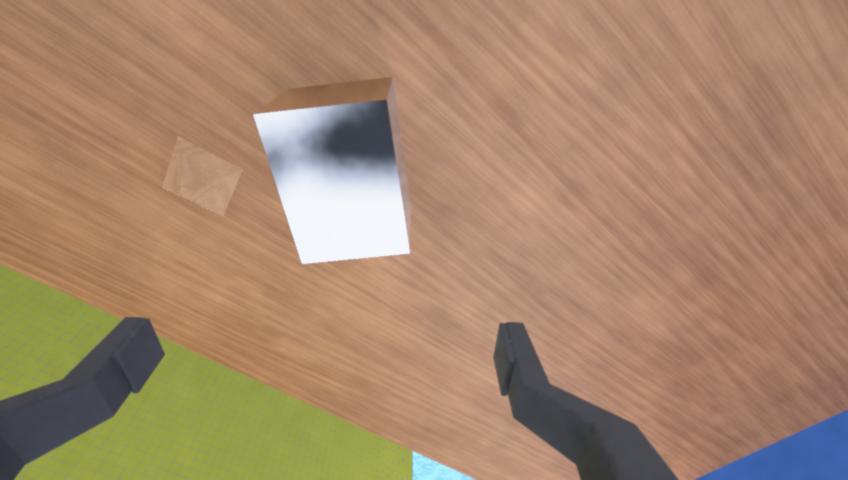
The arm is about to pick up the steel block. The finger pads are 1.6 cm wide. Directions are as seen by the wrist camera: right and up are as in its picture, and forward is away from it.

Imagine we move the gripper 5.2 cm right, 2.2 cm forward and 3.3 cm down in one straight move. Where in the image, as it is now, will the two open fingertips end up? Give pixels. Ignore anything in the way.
[337, 411] and [621, 412]

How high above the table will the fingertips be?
10.8 cm

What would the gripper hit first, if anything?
Nothing

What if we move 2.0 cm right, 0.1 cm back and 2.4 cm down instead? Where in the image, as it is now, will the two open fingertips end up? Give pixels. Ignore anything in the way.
[219, 415] and [559, 416]

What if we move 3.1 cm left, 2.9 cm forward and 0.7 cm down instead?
[128, 335] and [406, 338]

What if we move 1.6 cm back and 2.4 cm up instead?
[119, 264] and [506, 271]

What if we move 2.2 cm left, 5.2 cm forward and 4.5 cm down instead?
[187, 407] and [427, 409]

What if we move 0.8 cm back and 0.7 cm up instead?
[141, 319] and [500, 323]

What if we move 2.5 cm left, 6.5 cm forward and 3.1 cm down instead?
[197, 368] and [421, 370]

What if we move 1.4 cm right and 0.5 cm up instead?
[202, 319] and [539, 324]
